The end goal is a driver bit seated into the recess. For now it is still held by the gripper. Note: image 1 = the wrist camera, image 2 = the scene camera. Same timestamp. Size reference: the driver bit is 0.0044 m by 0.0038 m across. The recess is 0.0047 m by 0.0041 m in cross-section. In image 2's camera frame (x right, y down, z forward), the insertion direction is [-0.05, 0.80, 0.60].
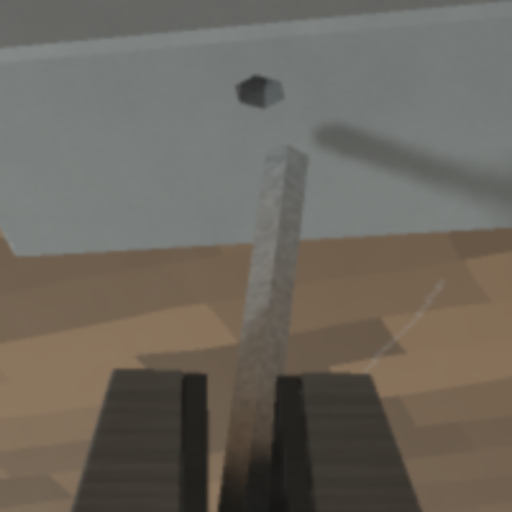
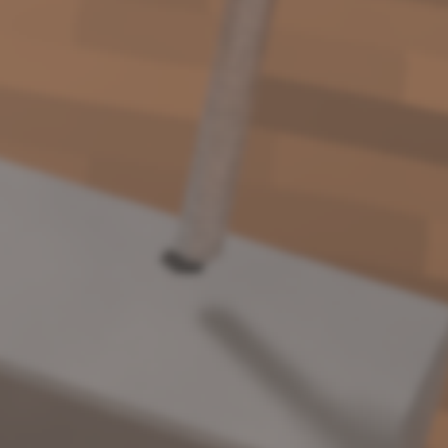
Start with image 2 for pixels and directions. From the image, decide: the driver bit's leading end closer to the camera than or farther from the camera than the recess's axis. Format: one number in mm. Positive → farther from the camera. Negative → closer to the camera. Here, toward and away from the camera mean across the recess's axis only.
-4.4
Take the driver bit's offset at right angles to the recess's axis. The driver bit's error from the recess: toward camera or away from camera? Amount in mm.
Toward camera, 4.4 mm.
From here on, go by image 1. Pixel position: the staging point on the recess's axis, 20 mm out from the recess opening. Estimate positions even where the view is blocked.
(248, 287)
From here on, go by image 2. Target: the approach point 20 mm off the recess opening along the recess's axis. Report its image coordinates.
(222, 88)
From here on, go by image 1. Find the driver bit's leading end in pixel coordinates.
(286, 159)
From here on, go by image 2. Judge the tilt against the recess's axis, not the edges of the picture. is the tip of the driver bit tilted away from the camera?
no
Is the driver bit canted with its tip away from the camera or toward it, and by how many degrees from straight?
Tip toward the camera, 7°
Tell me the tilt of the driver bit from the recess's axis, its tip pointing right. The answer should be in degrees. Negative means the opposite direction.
1
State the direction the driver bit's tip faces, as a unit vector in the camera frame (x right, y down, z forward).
[-0.07, 0.87, 0.49]
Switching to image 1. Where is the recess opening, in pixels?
(259, 92)
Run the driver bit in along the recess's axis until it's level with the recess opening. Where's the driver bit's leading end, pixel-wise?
(288, 120)
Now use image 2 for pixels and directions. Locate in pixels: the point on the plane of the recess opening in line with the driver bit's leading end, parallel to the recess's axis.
(188, 290)
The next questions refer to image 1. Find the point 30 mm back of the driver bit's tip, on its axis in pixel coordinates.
(250, 447)
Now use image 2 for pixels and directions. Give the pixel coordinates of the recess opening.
(182, 261)
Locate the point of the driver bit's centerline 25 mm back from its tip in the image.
(248, 13)
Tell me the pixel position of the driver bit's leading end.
(197, 253)
